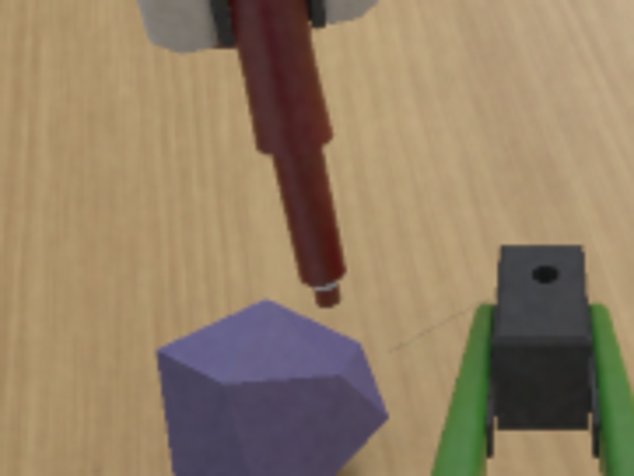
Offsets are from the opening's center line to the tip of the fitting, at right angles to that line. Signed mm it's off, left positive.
30.9 mm

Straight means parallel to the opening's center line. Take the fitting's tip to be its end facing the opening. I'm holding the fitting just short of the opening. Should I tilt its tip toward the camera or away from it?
Away from the camera.

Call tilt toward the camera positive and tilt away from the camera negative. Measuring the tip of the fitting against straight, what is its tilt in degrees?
+5°
